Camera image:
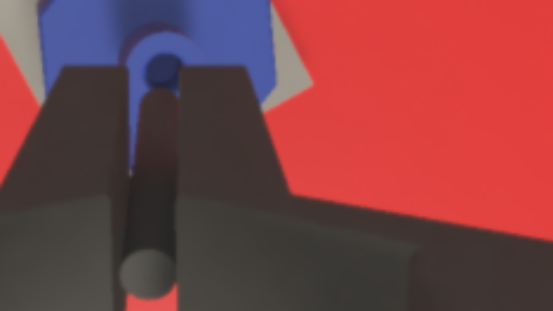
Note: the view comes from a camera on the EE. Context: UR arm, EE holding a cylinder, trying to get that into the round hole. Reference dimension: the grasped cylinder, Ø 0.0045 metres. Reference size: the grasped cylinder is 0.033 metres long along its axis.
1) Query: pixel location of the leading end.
(160, 107)
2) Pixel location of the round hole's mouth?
(165, 73)
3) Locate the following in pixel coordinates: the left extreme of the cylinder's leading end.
(139, 106)
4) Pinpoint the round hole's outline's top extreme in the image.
(165, 53)
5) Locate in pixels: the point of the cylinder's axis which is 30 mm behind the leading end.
(150, 257)
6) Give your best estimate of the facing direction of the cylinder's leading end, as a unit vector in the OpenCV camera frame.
[0.00, -0.25, 0.97]
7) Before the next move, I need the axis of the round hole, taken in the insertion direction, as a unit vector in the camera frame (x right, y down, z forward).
[-0.15, -0.05, 0.99]
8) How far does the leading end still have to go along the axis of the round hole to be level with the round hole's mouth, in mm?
Unclear when looking along the axis: probably 15 to 30 mm. A look from the side would help.
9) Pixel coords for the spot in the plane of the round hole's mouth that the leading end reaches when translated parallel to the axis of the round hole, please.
(140, 74)
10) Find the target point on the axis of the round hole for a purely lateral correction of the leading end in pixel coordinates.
(189, 105)
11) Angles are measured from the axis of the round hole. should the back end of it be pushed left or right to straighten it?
right
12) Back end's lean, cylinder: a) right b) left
b
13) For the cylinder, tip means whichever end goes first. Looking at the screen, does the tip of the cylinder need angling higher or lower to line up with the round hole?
Lower
